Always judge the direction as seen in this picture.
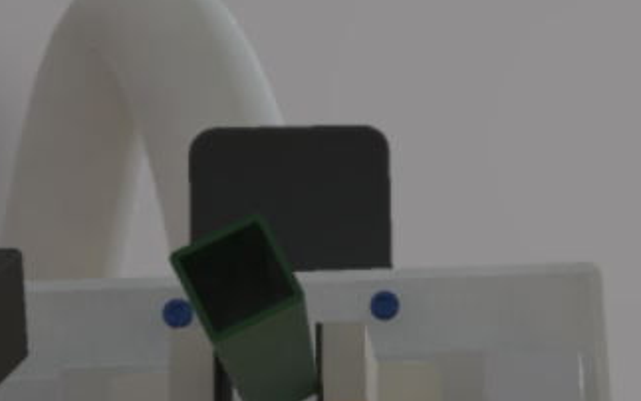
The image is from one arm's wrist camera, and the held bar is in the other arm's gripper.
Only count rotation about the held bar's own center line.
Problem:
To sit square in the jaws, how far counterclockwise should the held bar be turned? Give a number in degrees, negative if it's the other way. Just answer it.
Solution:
-25
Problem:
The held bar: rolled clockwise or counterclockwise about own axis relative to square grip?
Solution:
counterclockwise
